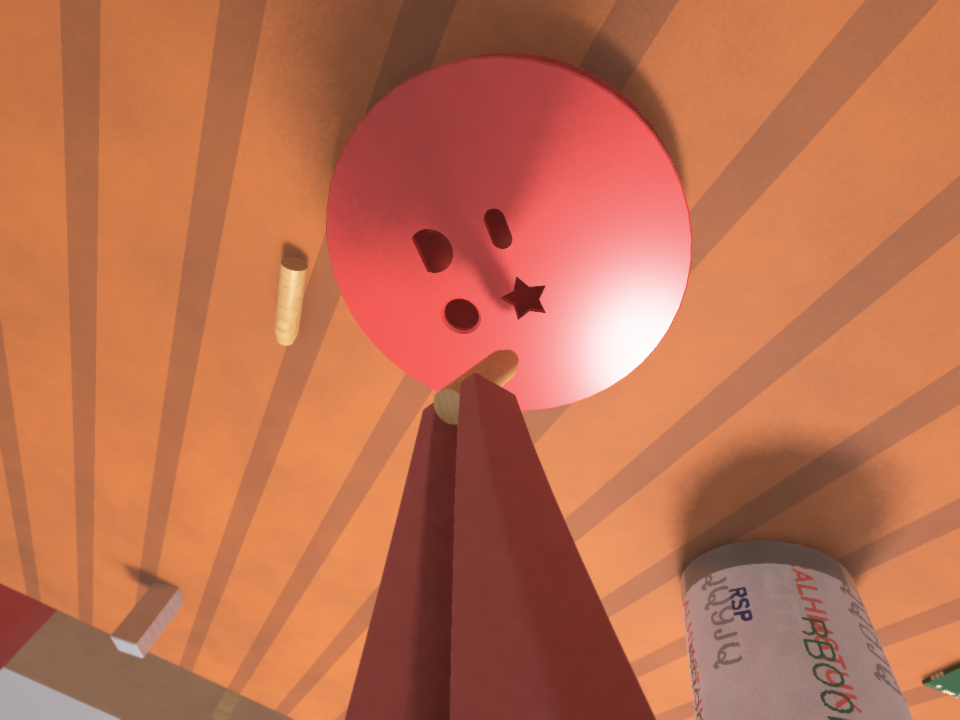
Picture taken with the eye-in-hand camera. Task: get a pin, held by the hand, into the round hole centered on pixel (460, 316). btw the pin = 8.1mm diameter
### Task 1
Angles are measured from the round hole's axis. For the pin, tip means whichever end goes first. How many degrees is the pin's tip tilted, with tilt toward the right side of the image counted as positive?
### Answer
17°
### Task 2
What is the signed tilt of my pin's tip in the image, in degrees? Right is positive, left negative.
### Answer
17°
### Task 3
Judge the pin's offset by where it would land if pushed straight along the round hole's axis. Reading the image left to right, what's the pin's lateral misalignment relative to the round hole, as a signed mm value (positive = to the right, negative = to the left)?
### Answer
+16.8 mm
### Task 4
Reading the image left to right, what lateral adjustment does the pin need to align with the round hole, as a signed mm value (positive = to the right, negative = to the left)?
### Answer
-16.8 mm
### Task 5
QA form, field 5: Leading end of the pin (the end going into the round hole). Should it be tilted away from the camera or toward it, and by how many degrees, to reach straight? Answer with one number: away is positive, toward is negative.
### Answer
-8°
